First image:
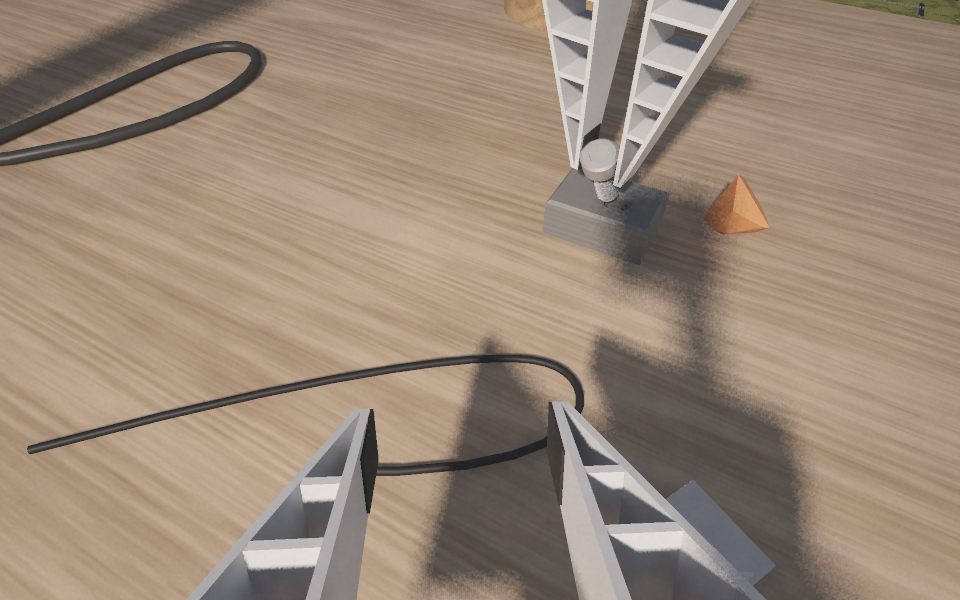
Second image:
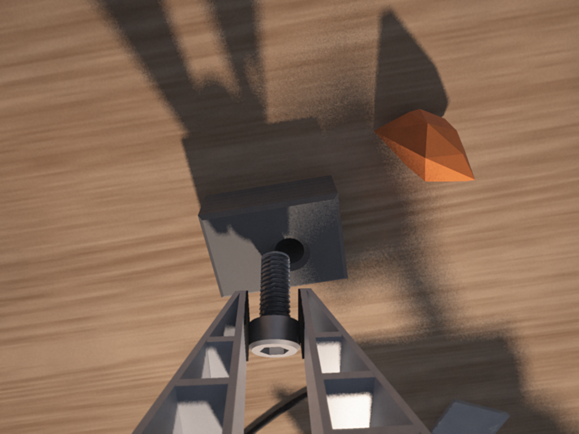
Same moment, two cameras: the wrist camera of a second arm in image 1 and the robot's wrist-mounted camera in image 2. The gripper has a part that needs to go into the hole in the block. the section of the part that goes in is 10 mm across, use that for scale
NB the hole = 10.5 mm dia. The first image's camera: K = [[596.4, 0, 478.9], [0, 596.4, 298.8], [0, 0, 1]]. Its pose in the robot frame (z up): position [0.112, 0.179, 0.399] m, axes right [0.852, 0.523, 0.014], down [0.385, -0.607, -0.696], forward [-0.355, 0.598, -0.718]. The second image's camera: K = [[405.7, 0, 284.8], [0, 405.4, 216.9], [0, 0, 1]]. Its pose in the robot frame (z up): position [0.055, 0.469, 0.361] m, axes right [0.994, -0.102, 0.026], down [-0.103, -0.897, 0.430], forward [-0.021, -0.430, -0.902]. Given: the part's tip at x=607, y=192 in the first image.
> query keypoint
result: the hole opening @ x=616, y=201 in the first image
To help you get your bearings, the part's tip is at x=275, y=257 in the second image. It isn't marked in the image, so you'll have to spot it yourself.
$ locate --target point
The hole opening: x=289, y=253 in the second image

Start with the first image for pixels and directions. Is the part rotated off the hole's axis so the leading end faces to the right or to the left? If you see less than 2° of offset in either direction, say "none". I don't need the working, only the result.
right
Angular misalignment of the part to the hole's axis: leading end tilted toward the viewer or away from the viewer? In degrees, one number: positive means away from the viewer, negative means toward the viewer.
28
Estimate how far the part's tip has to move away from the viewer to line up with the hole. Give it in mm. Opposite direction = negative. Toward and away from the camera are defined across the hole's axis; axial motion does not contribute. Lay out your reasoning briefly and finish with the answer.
The first image: leading end at x=607, y=192, hole at x=616, y=201
The second image: leading end at x=275, y=257, hole at x=289, y=253
Let g be the gap along the axis, d the offset away from the first image's camera, and s the offset to the right in the first image
s ≈ -4.6 mm
In the first image it looks 3.0 mm out along the axis: 0.82 g + 0.58 d + 0.01 s = 3.0
In the second image it looks 1.0 mm out along the axis: 0.51 g - 0.82 d - 0.27 s = 1.0
Solving: g = 2.4 mm, d = 1.8 mm
Answer: -1.8
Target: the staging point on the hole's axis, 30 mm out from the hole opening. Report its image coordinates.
x=629, y=141
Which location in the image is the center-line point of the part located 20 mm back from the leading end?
x=602, y=168
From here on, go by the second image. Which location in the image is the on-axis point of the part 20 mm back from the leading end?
x=274, y=314
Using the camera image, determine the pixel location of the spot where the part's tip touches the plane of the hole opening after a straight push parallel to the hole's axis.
x=275, y=254
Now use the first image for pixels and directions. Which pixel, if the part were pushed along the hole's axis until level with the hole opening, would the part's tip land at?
x=606, y=196
